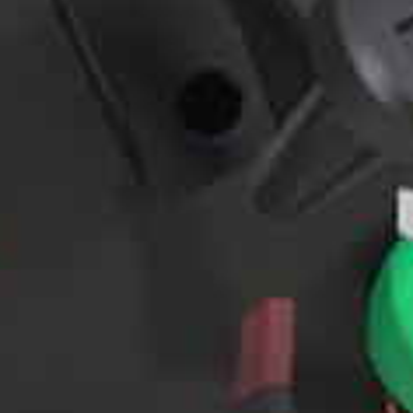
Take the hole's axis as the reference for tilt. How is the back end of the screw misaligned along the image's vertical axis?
Tilted up

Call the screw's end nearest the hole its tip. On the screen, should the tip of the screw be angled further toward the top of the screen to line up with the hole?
Yes

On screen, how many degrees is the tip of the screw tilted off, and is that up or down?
19.7°, down

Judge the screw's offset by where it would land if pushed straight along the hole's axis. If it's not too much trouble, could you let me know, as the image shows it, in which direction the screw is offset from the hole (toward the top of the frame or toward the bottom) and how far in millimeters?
Toward the bottom of the frame, 16 mm

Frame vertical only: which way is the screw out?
Toward the bottom

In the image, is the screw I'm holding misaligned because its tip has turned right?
Yes

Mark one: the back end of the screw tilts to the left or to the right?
left

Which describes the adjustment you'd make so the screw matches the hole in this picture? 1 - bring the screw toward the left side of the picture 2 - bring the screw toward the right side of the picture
1

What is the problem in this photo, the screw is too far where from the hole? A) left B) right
B
